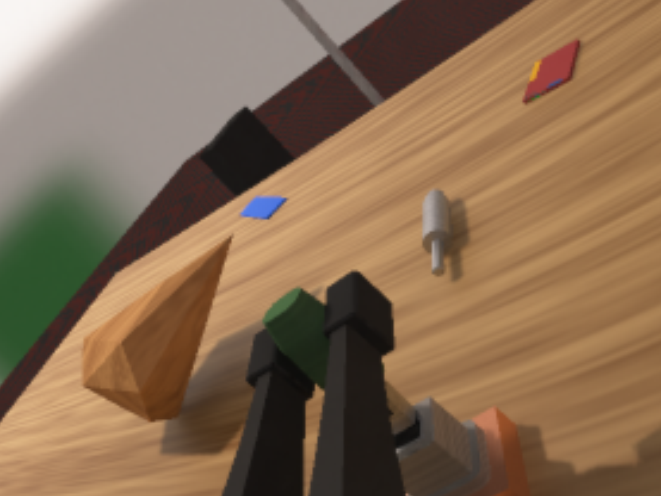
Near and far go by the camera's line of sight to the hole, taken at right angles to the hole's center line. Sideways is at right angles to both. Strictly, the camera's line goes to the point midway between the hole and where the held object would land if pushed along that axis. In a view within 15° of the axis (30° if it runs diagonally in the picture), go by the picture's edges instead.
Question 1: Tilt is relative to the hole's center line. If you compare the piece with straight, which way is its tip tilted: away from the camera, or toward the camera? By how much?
Toward the camera, 5 degrees
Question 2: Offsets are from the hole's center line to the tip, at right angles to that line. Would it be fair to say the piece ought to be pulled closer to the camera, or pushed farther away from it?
pulled
